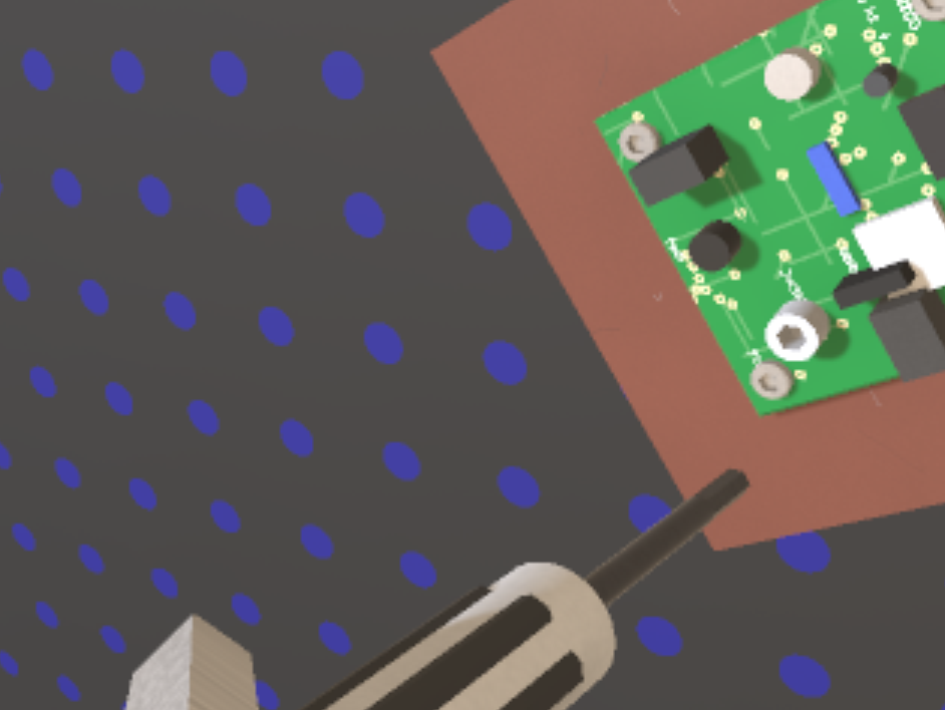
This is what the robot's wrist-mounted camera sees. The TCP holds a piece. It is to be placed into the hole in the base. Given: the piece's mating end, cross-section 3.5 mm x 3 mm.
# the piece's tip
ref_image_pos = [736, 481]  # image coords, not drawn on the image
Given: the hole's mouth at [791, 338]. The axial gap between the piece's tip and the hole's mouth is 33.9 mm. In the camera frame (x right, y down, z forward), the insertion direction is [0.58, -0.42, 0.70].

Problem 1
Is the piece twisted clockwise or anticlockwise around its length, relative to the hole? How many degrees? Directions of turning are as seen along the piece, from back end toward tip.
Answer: Can't tell exactly from this view: probably between 26 degrees clockwise and 7 degrees anticlockwise. A closer look or another angle would help.
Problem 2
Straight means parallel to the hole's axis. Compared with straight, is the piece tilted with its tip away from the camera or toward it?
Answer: It's tilted with its tip away from the camera.
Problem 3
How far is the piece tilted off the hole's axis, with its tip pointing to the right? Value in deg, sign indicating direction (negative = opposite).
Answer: +8
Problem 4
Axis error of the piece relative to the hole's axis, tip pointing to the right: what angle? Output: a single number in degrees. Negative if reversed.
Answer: +8
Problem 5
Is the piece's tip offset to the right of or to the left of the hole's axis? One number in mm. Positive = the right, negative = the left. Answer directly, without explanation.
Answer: +5
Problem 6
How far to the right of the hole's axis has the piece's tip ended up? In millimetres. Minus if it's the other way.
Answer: +5
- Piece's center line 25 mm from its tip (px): [635, 561]
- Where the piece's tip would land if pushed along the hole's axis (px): [826, 355]
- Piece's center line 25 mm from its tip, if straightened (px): [650, 601]
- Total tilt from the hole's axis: 11 degrees
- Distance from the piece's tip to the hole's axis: 5 mm
